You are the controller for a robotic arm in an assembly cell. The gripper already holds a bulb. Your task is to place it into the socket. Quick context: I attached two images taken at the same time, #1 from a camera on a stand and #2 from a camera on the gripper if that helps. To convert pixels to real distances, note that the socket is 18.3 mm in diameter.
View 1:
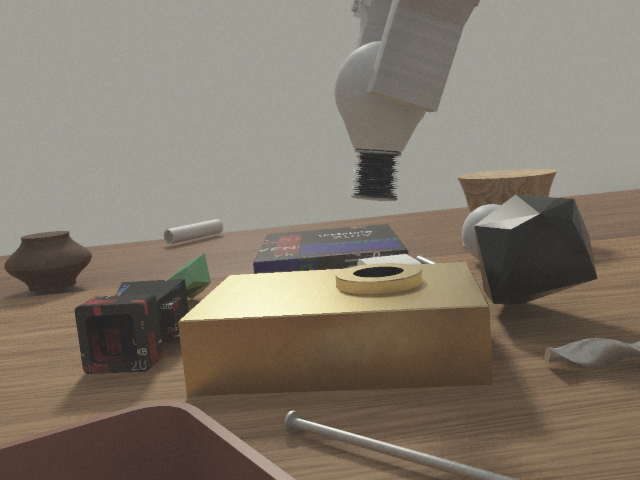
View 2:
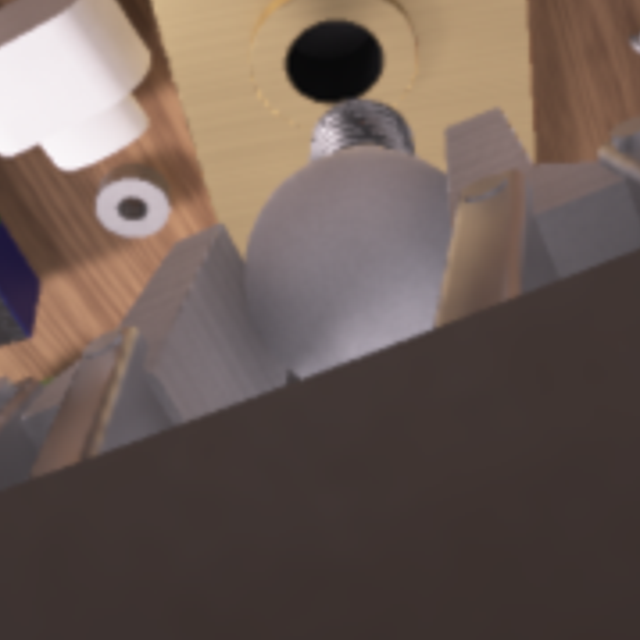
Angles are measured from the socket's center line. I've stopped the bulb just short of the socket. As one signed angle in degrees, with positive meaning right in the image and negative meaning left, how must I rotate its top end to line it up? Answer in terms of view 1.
-8°

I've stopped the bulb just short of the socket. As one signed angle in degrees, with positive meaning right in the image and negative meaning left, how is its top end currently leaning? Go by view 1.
8°

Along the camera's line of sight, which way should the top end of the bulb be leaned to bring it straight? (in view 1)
Toward the camera

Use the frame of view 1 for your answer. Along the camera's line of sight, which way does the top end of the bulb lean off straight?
Away from the camera

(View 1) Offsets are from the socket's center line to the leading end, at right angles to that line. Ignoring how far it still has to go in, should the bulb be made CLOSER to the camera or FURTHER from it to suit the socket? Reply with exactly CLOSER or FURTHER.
FURTHER

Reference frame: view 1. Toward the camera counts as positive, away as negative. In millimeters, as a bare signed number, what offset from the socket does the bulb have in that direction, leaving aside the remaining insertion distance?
2.6
